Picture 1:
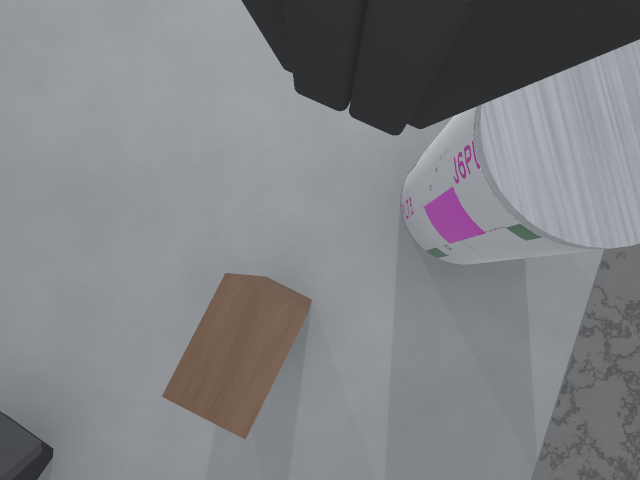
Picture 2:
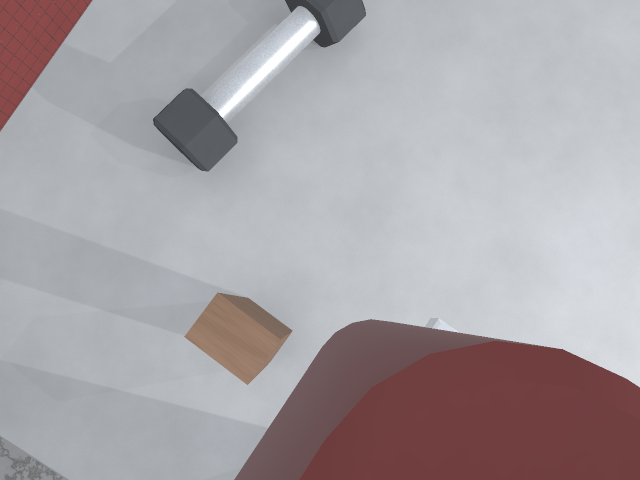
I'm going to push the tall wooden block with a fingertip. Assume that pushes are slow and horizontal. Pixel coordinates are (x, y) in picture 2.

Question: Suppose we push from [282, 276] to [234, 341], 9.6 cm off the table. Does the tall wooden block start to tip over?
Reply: Yes
